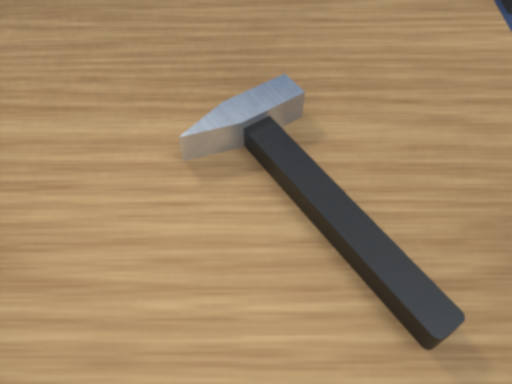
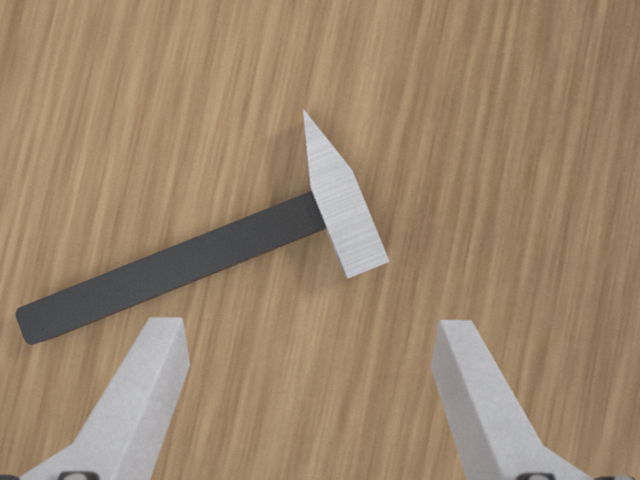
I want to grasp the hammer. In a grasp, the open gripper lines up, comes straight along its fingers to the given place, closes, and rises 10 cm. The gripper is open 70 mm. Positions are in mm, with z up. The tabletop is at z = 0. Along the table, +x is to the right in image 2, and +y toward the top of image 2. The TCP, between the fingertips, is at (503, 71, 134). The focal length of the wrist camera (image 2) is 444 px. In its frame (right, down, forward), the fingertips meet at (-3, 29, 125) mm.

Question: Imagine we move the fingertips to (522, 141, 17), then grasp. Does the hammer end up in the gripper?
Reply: Yes.
